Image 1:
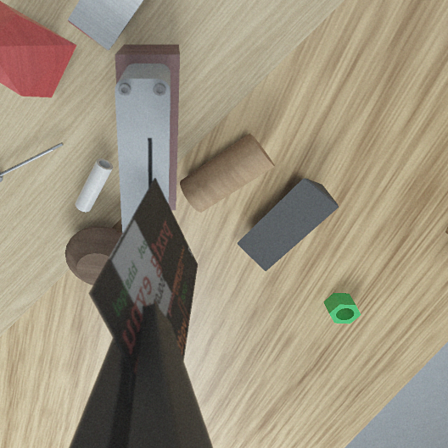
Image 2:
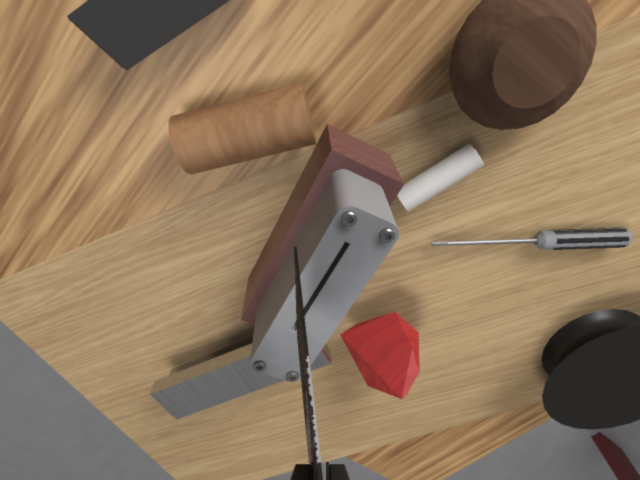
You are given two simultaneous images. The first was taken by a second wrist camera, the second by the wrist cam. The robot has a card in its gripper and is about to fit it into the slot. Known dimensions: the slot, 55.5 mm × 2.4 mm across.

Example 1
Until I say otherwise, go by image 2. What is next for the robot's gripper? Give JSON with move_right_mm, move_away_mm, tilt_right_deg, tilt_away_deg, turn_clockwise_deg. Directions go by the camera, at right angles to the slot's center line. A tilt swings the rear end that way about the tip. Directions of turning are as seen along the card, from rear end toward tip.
{"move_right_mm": 9.0, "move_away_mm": 16.2, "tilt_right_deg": -5, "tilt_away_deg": -12, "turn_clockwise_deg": 27}
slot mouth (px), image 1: (150, 180)
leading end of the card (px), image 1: (176, 221)
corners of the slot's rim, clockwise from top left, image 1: (147, 137), (152, 137), (152, 218), (148, 218)
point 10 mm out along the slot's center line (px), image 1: (149, 189)
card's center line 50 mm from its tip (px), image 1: (157, 285)
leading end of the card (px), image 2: (296, 296)
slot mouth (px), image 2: (318, 290)
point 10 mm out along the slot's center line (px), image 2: (319, 304)
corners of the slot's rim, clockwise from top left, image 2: (345, 242), (350, 244), (294, 331), (290, 330)
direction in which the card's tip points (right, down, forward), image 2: [-0.12, -0.68, 0.72]
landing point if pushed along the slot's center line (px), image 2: (297, 260)
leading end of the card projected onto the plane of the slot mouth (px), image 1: (176, 196)
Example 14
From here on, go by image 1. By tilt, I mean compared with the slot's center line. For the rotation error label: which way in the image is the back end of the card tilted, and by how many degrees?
Left, 9.8°
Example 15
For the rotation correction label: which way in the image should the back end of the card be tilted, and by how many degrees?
Right, 9.8°
